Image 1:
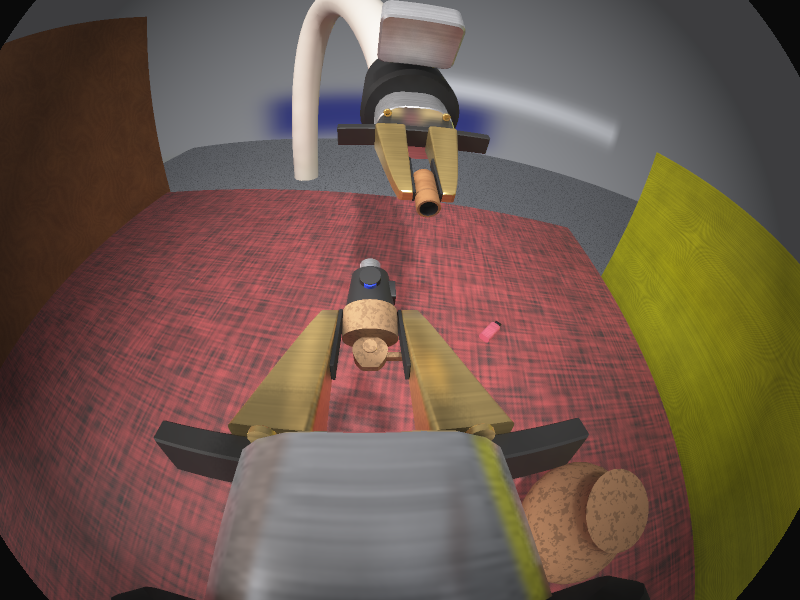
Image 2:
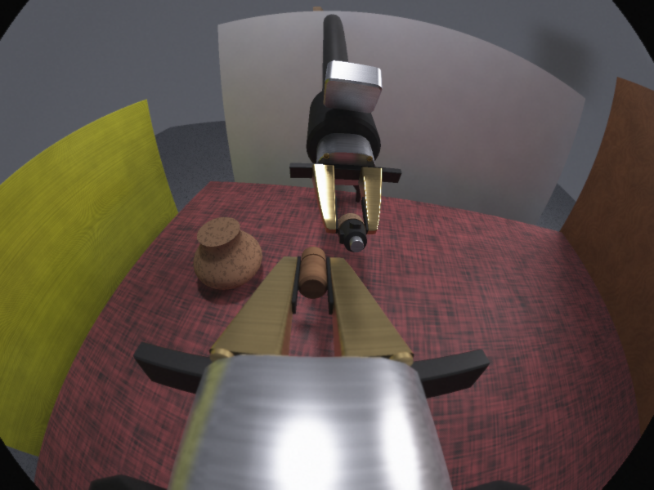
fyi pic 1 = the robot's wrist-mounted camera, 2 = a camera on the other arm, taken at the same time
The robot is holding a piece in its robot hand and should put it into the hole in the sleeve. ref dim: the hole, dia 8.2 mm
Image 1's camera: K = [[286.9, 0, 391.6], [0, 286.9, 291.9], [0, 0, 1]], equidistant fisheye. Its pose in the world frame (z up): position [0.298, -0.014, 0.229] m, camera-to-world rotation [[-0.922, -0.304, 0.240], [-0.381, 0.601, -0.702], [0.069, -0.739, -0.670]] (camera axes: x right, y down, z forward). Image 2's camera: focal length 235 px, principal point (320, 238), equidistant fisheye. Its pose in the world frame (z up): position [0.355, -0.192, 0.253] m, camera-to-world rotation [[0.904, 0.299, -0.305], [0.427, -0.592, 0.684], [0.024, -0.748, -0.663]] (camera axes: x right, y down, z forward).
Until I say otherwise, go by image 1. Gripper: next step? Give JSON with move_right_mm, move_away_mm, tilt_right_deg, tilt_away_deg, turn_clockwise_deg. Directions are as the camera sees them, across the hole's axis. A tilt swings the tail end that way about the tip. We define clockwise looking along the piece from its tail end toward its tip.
{"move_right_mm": 25.4, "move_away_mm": -3.5, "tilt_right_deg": 0, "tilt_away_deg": 0, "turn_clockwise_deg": 0}
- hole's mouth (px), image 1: (428, 209)
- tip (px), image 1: (370, 264)
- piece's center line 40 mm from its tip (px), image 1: (370, 365)
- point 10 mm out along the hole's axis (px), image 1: (431, 225)
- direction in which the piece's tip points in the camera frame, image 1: [-0.04, -0.85, 0.52]
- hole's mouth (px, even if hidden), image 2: (313, 256)
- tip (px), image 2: (357, 246)
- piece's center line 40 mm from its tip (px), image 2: (348, 221)
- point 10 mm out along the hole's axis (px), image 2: (313, 246)
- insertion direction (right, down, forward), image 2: [0.01, 0.43, -0.90]
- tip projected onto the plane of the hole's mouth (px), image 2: (365, 270)
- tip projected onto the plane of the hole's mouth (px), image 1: (371, 219)
